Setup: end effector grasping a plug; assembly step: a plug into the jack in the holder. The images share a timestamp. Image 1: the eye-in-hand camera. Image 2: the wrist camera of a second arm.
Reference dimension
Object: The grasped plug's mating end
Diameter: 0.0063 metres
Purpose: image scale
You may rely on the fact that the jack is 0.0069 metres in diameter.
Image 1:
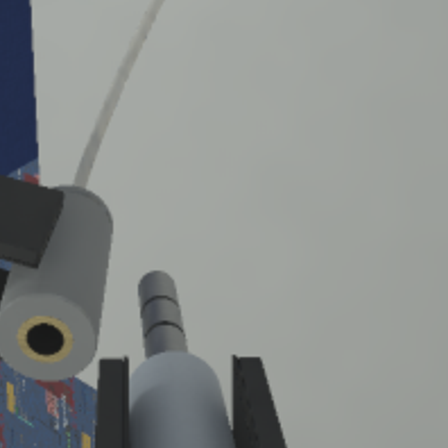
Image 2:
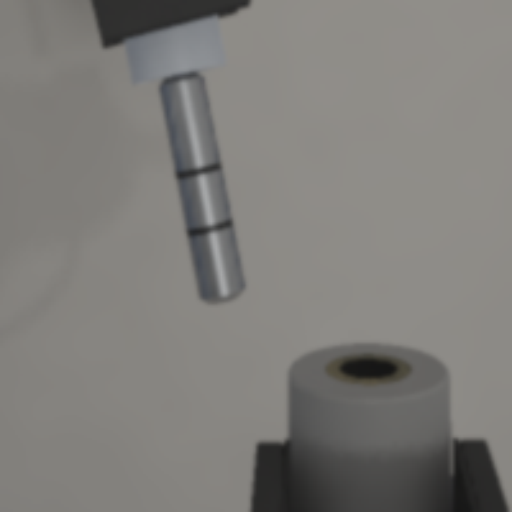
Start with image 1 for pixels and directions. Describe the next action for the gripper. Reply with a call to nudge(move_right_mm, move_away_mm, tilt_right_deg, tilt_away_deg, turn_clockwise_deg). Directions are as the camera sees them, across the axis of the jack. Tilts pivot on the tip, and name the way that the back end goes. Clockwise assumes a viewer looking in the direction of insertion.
nudge(-17.7, 17.2, -5, 12, 0)
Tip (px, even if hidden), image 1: [156, 285]
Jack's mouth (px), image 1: [45, 339]
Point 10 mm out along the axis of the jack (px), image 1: [36, 382]
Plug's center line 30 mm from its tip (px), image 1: [173, 397]
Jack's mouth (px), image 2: [368, 368]
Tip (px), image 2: [223, 299]
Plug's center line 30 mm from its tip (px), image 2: [180, 74]
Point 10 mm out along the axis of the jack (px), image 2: [366, 279]
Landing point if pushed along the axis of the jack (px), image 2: [223, 325]
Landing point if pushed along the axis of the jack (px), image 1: [157, 273]
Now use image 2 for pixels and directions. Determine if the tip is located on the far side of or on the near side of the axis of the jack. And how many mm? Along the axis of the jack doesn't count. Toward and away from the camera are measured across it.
Far side, 17 mm
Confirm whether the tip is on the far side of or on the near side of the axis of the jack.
Far side
